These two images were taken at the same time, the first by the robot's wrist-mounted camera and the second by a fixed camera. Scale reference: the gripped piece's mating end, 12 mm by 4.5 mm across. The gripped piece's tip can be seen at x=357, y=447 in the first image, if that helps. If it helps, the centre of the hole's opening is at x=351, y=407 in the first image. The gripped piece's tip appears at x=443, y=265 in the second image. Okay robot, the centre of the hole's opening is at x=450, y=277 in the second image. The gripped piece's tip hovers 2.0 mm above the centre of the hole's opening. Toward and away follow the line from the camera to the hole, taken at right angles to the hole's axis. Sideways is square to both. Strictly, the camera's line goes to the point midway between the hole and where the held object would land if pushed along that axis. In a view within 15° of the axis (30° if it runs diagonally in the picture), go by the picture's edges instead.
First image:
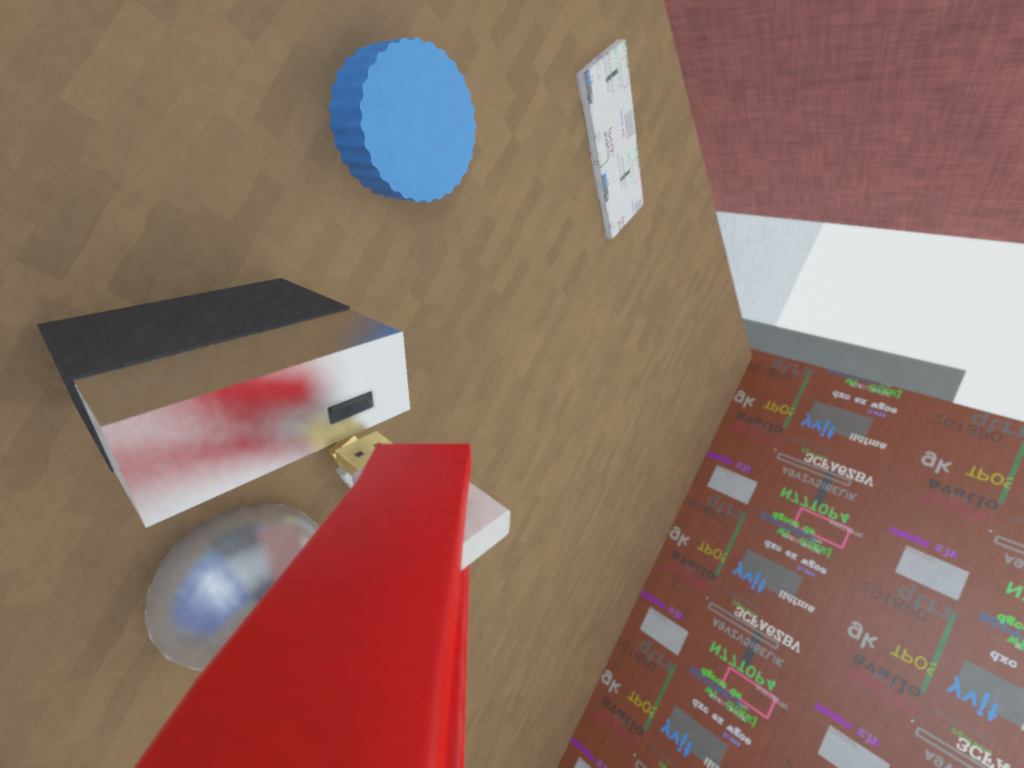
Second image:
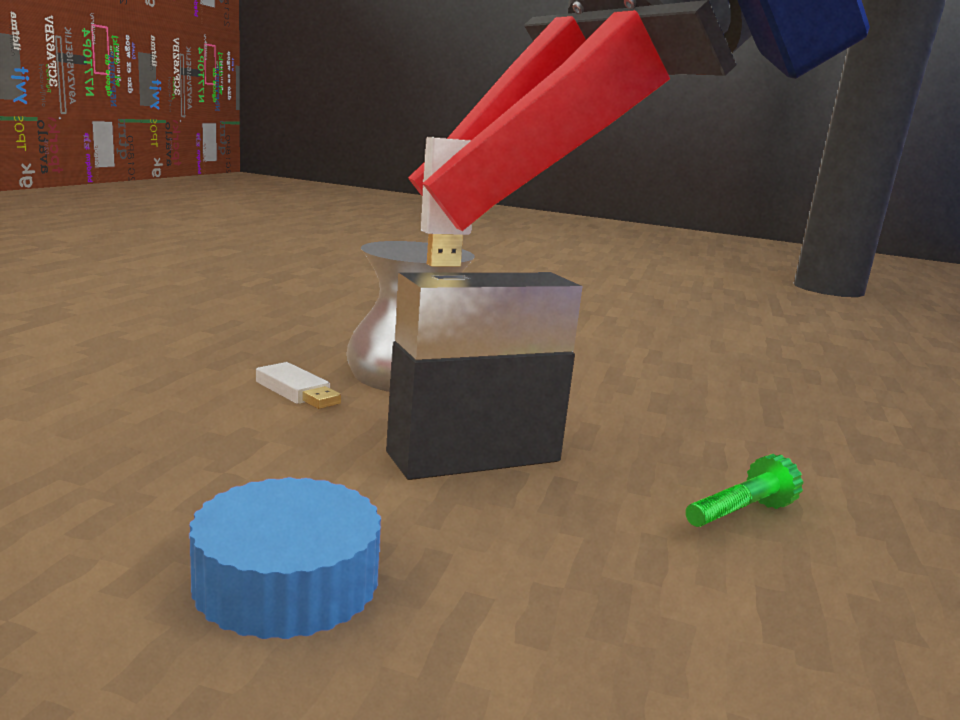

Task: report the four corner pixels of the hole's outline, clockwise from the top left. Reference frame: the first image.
x=326, y=407, x=372, y=390, x=374, y=406, x=330, y=425
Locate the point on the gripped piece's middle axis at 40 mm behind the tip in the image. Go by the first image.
x=463, y=530
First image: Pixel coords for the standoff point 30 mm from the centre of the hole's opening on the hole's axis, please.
x=428, y=457
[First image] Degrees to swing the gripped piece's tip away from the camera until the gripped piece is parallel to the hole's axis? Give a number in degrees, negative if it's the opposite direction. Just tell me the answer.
1
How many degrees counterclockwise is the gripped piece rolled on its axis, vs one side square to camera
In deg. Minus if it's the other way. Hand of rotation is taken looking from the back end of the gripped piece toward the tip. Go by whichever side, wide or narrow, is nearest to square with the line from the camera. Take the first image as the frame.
-33
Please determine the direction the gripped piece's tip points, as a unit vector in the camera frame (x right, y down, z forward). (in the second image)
[-0.08, 0.96, 0.28]
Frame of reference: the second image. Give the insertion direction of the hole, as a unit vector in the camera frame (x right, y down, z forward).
[-0.09, 0.95, 0.31]
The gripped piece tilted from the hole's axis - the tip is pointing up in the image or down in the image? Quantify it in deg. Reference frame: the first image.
up, 1°
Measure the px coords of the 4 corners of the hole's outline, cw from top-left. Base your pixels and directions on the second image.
x=432, y=275, x=464, y=275, x=469, y=278, x=437, y=278
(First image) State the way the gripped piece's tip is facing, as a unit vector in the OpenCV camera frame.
[-0.73, -0.35, 0.59]
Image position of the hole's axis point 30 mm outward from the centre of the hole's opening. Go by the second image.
x=457, y=192
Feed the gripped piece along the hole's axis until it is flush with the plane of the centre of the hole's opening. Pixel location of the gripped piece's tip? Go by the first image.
x=352, y=443
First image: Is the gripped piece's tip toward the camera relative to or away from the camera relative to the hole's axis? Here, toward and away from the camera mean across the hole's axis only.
away
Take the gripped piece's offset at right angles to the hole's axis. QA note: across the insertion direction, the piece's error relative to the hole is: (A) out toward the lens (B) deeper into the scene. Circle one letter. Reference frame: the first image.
B
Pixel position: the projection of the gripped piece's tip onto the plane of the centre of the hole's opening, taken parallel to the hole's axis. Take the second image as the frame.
x=443, y=270
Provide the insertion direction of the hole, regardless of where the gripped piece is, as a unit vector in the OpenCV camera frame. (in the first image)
[-0.73, -0.32, 0.60]
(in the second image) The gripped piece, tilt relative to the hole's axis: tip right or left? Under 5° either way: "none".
none
